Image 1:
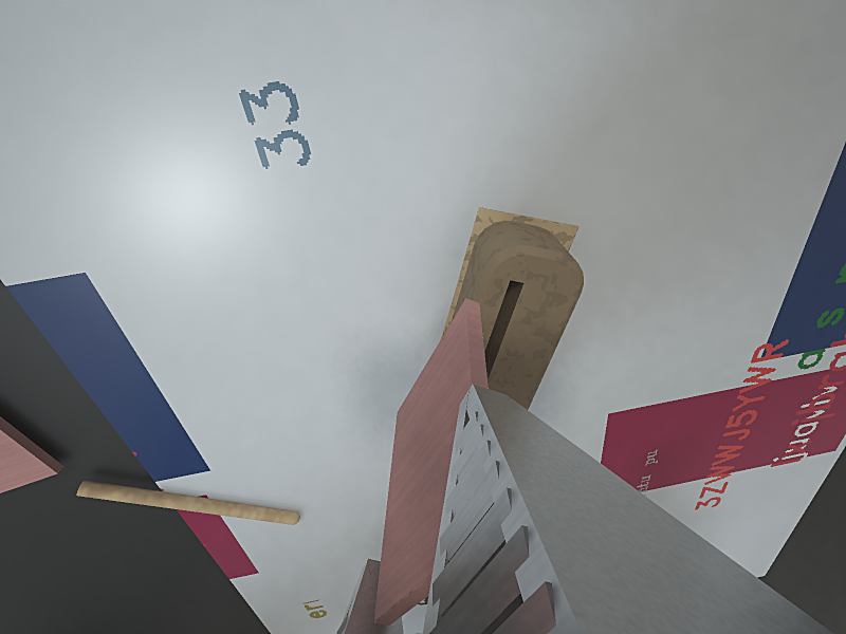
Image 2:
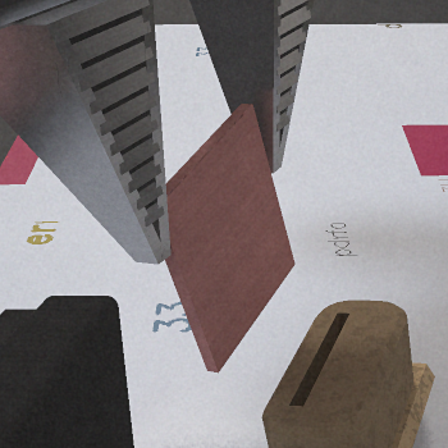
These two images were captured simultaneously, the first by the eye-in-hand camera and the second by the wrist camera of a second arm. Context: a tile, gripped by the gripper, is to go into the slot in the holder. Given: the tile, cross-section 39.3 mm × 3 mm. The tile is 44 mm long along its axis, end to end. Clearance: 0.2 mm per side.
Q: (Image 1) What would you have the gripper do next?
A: Tilt the tile's rear end 4° right and 10° to the near side, pivoting on its leading end. Turn it 10° counterclockwise, as seen from its rear end. Shift the tile 14.0 mm right and 6.3 mm to the far side. Then guide it straight in.
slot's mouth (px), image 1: x=491, y=352
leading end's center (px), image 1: x=433, y=364
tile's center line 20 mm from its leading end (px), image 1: x=430, y=441
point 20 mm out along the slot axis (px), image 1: x=505, y=406
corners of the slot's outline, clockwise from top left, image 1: x=510, y=280, x=524, y=283, x=475, y=411, x=464, y=409
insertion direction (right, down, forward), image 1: [0.00, -0.49, 0.87]
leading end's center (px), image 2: x=253, y=315
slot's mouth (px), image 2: x=321, y=356
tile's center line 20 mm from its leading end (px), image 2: x=232, y=246
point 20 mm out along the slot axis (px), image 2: x=309, y=281
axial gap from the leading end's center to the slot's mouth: 10.4 mm
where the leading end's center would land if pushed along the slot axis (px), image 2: x=261, y=352
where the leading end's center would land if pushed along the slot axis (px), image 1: x=432, y=339
